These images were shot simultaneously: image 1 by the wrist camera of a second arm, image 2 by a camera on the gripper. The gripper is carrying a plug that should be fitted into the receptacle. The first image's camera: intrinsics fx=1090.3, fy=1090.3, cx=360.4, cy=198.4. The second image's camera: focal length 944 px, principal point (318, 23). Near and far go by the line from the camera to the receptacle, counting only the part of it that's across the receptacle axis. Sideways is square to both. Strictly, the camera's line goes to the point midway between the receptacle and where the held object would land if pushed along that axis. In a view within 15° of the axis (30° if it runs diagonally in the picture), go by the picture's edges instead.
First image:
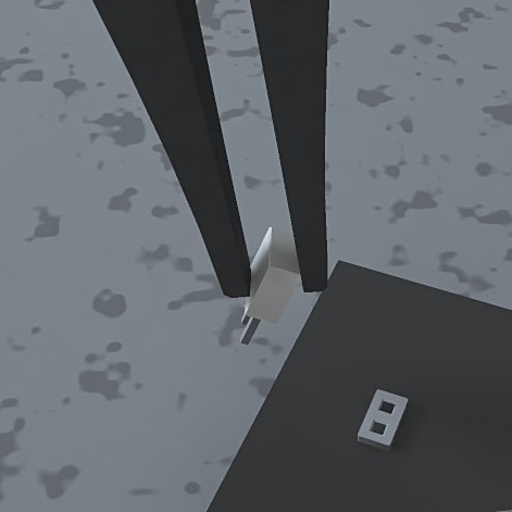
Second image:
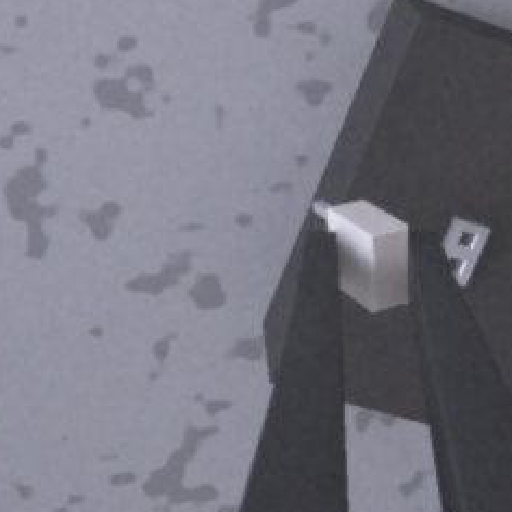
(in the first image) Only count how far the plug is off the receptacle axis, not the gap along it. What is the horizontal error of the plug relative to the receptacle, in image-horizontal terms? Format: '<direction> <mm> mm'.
left 26.4 mm
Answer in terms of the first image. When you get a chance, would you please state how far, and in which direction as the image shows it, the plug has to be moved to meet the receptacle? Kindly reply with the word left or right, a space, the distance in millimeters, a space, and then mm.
right 26.4 mm
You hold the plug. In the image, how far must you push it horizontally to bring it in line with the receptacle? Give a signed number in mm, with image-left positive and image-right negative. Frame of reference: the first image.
-26.4 mm
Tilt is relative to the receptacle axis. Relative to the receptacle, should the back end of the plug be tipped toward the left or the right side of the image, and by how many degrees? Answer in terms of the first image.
Toward the left side, 21 degrees
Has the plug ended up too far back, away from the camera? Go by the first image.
Yes
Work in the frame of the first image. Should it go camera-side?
Yes.
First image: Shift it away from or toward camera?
Toward
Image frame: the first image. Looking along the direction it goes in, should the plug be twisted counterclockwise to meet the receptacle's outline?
No.
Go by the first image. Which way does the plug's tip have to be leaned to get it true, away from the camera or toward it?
Away
